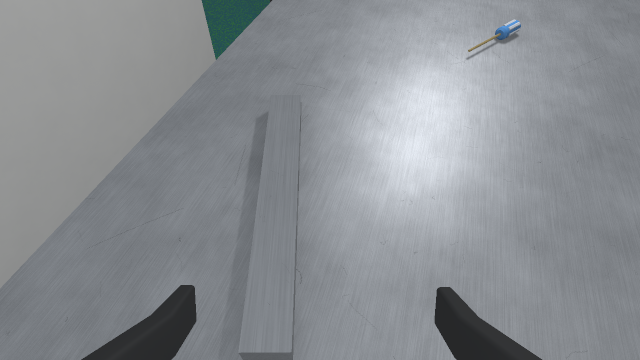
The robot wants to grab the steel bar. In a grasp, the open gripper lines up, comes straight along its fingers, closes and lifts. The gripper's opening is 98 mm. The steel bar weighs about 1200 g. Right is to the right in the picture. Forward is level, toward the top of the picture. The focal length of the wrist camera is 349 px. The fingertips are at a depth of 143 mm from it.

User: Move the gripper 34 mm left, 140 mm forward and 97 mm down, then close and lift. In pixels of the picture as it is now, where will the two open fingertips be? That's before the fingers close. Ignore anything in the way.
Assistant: (222, 184) and (333, 185)

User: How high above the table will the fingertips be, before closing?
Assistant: 12 mm

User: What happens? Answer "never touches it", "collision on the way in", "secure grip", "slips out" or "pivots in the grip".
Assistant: secure grip

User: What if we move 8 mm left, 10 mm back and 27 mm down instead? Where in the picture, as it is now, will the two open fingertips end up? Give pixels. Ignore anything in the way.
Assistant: (187, 348) and (406, 349)

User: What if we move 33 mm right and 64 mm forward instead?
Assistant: (286, 182) and (472, 184)

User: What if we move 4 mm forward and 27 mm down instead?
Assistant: (212, 317) and (418, 318)
